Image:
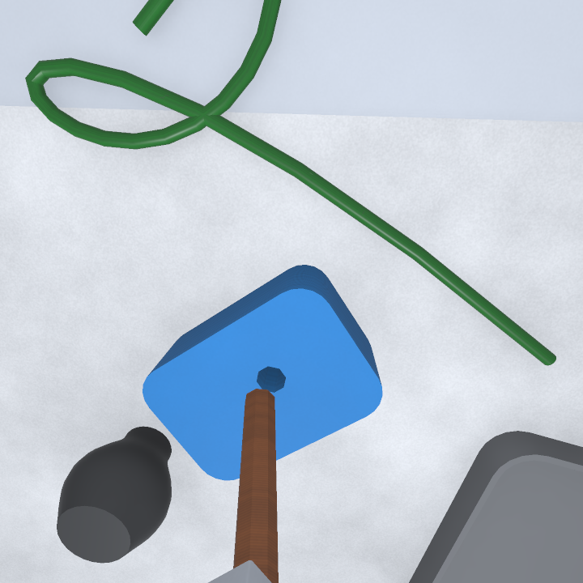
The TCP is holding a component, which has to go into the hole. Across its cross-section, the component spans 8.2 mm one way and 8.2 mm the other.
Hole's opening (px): [271, 379]
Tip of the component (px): [259, 399]
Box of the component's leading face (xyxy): [245, 388, 274, 410]
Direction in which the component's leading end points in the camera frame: [-0.05, -0.50, 0.87]
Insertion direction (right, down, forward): [0.07, -0.31, 0.95]
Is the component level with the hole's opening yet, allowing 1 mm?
No
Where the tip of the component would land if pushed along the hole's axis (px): [263, 384]
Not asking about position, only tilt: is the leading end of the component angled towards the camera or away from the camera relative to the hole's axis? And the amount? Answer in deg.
Towards, 10°
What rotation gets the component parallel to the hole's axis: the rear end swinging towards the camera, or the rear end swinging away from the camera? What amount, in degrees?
Towards, 10°
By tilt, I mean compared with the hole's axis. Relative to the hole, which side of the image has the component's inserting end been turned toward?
Left
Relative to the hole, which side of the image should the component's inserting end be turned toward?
Right
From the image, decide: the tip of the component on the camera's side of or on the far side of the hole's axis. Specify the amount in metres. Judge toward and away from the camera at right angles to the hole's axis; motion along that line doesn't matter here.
Far side, 0.0024 m
